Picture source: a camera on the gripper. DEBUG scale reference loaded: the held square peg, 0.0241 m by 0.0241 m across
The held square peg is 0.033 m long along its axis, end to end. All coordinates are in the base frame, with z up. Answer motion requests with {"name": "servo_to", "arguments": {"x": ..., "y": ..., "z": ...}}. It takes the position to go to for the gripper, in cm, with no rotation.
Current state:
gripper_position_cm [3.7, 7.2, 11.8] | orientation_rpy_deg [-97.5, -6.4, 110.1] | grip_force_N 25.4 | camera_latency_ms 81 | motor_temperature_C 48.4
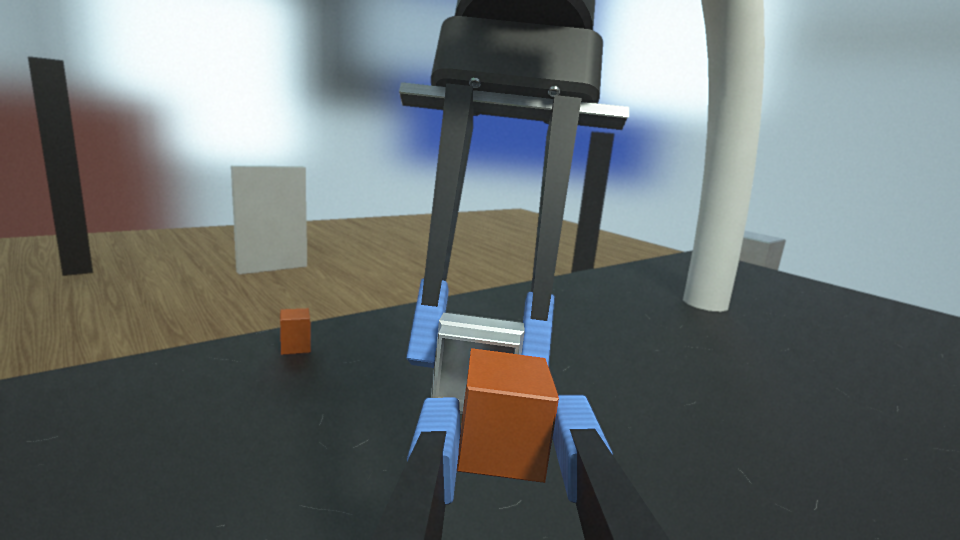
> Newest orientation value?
[-97.5, -6.4, 110.1]
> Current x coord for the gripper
3.7 cm
